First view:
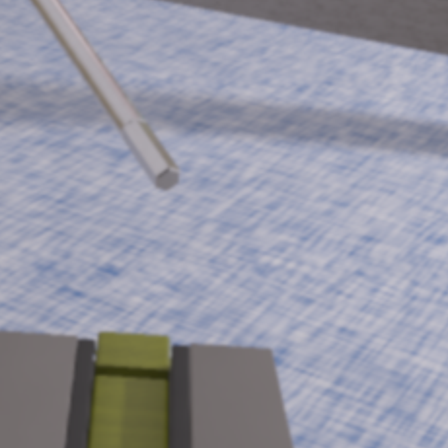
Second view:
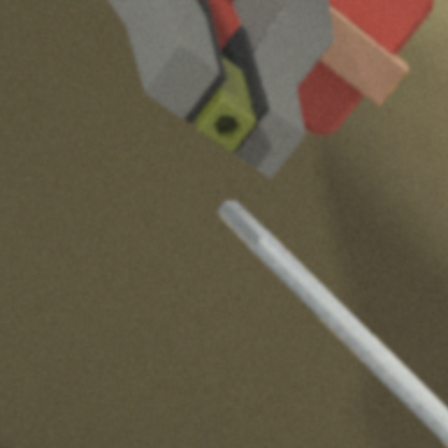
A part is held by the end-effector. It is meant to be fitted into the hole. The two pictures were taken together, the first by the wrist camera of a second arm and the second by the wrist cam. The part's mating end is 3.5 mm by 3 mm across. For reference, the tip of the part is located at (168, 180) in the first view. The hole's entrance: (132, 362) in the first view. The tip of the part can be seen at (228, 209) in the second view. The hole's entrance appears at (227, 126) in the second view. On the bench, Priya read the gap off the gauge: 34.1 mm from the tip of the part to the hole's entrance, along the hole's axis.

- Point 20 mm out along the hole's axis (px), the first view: (139, 241)
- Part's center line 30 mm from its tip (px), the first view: (75, 45)
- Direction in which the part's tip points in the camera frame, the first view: [0.36, 0.52, -0.78]
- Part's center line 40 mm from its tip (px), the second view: (386, 367)
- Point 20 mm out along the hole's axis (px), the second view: (239, 177)
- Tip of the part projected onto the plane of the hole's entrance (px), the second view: (209, 118)
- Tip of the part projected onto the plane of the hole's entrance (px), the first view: (165, 370)
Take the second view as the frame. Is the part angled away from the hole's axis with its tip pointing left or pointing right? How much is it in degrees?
Left, 23°
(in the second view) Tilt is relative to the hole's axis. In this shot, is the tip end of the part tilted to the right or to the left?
It's tilted to the left.
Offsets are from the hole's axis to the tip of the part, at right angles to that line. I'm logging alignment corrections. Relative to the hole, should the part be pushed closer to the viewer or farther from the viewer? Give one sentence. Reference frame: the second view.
It should be pushed farther from the viewer.
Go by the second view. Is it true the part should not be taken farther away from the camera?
No
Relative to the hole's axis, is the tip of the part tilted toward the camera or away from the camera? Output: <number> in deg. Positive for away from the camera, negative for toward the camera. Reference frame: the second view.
-13
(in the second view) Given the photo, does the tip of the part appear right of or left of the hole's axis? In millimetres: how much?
Left, 2.5 mm
